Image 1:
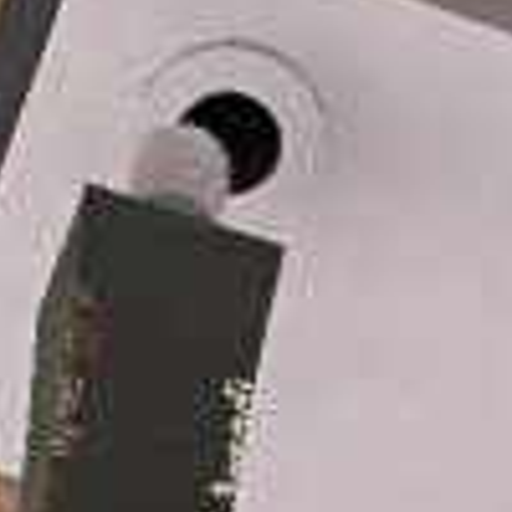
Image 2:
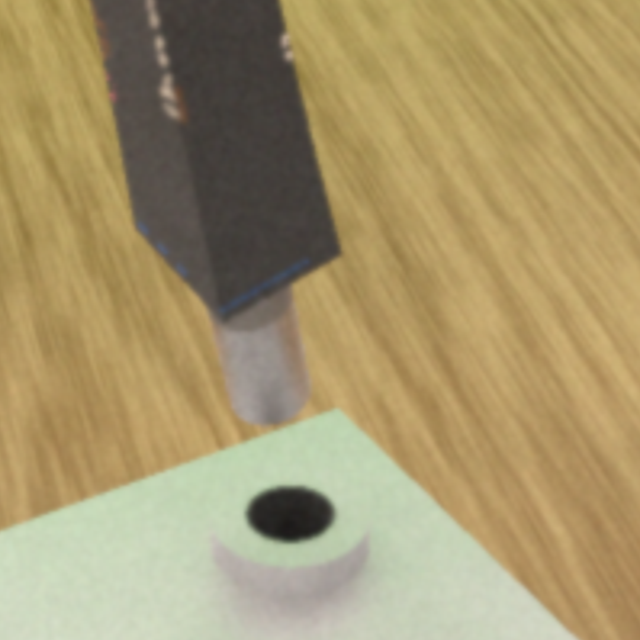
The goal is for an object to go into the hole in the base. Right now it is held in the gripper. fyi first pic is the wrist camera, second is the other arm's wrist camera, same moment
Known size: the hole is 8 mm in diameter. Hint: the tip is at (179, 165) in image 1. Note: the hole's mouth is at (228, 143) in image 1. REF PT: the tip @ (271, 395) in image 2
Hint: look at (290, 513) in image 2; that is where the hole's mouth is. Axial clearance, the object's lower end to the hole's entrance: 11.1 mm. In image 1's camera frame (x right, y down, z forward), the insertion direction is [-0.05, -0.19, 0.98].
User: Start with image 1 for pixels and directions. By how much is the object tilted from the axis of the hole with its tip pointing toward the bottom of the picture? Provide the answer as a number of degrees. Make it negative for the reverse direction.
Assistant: -14

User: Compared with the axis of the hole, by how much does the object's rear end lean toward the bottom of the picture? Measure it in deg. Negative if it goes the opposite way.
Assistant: 14

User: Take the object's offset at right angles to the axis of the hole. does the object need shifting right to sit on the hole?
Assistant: yes

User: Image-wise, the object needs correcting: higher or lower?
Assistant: Lower
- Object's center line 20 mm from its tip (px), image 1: (157, 303)
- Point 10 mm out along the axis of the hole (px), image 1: (220, 173)
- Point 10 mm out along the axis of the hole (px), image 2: (290, 423)
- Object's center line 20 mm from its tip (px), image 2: (229, 211)
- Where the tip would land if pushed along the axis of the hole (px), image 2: (271, 496)
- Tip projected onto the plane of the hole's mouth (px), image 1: (190, 132)
